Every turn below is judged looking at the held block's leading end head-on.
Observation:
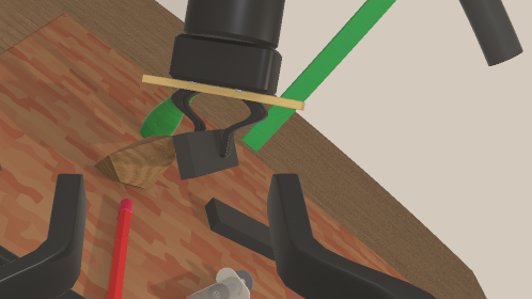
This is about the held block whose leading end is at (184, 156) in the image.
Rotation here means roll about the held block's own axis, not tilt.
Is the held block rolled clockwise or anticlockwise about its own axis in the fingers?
Anticlockwise
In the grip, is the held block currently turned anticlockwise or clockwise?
Anticlockwise
